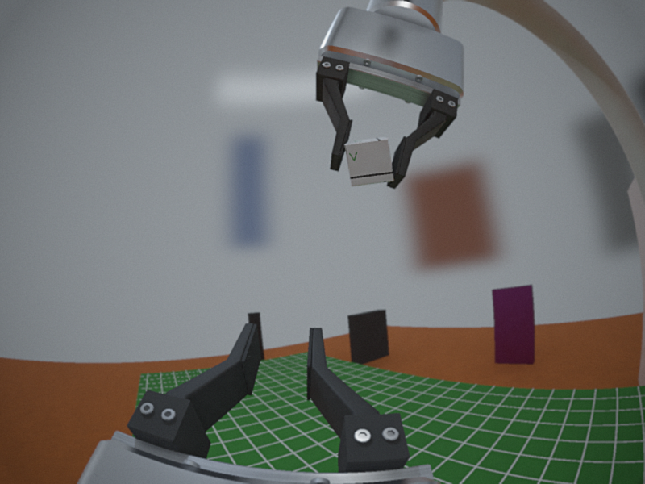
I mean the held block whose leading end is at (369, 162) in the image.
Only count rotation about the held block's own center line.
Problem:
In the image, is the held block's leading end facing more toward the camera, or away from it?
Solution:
Toward

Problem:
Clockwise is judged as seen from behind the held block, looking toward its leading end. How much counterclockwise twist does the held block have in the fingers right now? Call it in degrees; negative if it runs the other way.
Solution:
-25

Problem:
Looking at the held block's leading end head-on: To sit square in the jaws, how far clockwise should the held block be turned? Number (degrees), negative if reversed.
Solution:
25
